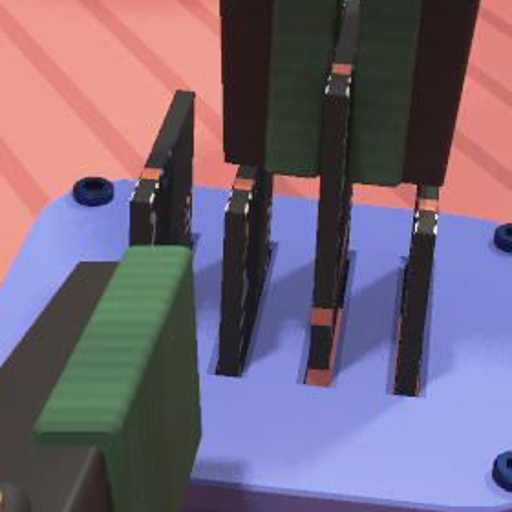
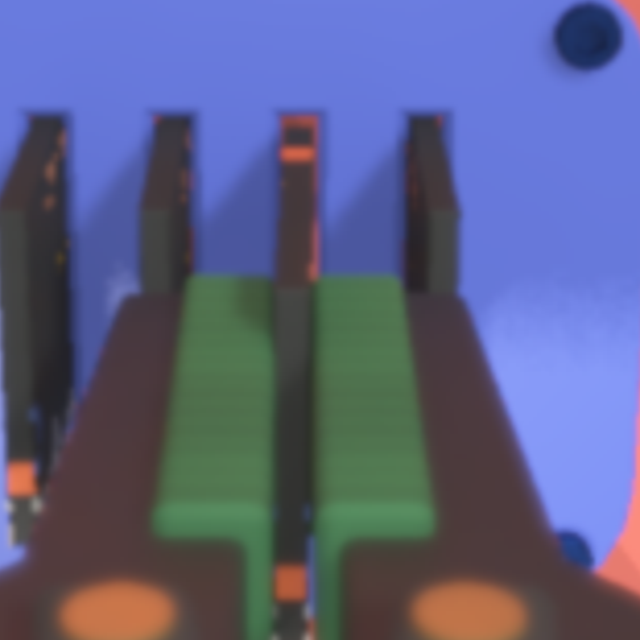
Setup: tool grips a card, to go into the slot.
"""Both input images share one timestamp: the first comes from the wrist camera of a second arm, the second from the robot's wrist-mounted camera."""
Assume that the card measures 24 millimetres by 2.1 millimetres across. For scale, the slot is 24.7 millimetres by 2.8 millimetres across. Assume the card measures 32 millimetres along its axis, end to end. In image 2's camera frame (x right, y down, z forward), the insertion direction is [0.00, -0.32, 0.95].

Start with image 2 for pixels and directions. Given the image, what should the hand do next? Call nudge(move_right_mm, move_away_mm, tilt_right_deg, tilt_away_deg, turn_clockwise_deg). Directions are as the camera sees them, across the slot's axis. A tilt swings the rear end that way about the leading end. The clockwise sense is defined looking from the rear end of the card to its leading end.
nudge(0.0, 0.2, 1, 0, 0)
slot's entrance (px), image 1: (328, 312)
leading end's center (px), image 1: (329, 304)
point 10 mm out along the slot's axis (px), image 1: (335, 236)
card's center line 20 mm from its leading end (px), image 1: (340, 145)
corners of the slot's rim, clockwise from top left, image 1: (327, 251), (350, 253), (330, 383), (303, 380)
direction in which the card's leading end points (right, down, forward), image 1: [-0.09, 0.86, 0.50]
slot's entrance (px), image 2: (298, 277)
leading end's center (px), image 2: (298, 280)
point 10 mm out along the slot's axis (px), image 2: (298, 330)
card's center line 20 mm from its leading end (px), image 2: (294, 394)
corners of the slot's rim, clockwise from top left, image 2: (279, 118), (317, 118), (316, 428), (279, 428)
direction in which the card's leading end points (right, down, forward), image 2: [0.02, -0.32, 0.95]
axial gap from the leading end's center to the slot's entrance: 1.0 mm
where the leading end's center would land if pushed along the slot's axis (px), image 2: (298, 275)
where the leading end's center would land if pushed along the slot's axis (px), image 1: (328, 311)
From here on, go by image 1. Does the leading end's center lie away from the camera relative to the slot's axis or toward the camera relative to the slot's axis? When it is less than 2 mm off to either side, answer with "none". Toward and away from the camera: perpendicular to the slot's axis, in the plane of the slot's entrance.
none
